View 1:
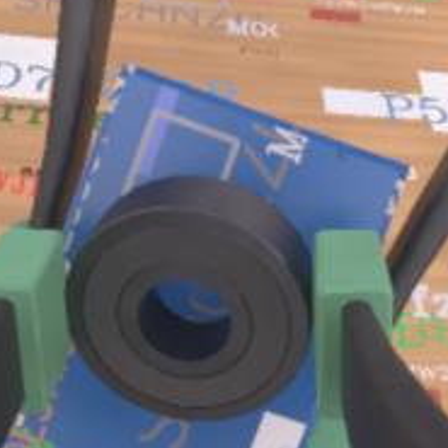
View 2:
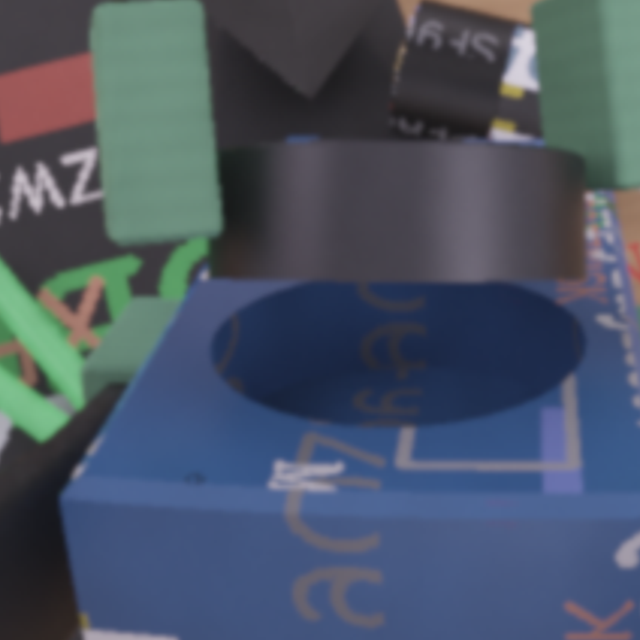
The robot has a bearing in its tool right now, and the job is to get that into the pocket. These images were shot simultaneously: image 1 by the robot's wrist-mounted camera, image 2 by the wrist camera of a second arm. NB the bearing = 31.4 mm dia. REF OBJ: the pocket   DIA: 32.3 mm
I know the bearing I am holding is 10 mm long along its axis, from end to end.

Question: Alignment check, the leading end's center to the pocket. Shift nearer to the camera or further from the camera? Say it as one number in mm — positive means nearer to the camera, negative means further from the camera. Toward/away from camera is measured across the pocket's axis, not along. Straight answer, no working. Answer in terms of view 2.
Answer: -2

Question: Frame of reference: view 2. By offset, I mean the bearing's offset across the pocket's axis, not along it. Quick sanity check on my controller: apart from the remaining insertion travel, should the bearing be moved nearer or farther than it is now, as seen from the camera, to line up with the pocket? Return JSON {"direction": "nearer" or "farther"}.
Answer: {"direction": "farther"}

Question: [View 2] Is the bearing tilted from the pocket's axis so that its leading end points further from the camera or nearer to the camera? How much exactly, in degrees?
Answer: 21.8° nearer

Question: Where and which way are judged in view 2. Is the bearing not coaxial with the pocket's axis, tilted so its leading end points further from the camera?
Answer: no

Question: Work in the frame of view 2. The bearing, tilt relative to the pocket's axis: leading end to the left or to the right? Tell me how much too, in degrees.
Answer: 1.6° left

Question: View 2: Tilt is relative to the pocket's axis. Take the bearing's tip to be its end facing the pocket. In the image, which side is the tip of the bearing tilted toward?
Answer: Left

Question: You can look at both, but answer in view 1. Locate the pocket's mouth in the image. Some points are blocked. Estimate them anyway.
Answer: (199, 292)

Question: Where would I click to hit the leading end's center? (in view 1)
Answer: (199, 283)

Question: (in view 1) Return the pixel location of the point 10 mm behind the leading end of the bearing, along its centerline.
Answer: (184, 320)

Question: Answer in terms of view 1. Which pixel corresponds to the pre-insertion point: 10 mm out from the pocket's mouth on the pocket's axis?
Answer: (193, 303)

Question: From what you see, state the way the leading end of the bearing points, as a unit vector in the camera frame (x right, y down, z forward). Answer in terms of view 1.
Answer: [0.10, -0.22, 0.97]

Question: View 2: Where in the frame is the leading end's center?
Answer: (397, 281)

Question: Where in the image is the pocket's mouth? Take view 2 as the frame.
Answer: (397, 339)

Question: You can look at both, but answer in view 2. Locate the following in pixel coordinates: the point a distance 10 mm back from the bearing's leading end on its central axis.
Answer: (396, 160)

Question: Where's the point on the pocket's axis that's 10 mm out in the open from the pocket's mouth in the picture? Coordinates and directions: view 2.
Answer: (394, 229)

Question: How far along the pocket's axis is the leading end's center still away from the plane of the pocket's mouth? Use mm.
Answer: 6 mm

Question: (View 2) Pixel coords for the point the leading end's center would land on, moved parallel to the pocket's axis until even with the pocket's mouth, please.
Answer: (399, 349)

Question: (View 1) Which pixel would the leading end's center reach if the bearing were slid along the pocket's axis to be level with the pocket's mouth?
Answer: (202, 277)
